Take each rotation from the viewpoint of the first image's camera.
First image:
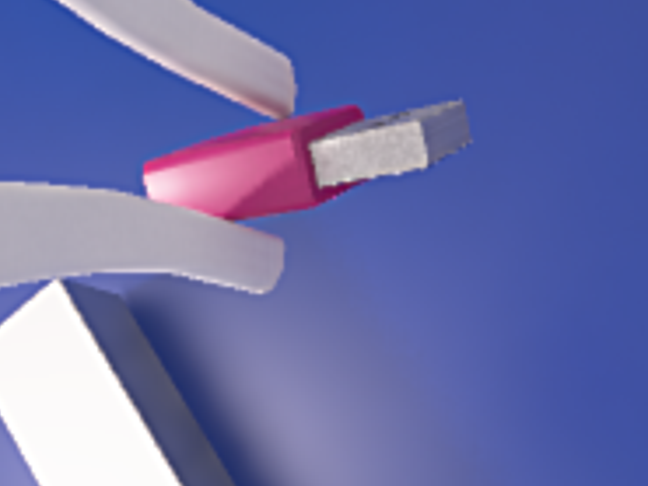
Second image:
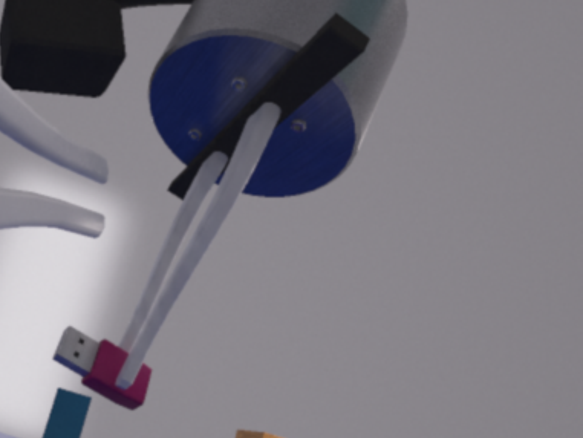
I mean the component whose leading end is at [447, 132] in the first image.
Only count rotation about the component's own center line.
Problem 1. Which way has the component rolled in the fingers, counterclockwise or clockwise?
counterclockwise
